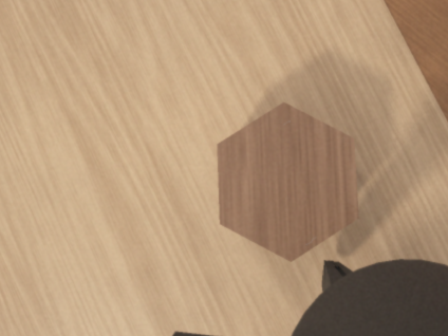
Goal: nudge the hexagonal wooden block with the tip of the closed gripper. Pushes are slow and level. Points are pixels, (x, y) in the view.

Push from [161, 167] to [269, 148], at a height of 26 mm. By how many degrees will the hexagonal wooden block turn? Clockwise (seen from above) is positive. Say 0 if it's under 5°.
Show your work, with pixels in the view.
In the view, it goes mostly right.
The center of mass is at [285, 181].
The push's line passes above the center of mass.
Pushing right, above the center of mass, turns it clockwise.
Answer: 24
